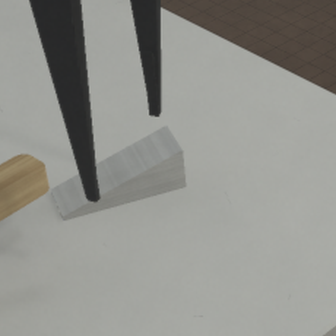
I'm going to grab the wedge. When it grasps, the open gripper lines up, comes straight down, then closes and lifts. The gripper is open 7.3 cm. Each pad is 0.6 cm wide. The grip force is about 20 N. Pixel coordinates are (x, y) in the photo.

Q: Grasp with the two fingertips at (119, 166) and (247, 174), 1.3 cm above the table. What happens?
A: A finger hits the wedge on the way in.
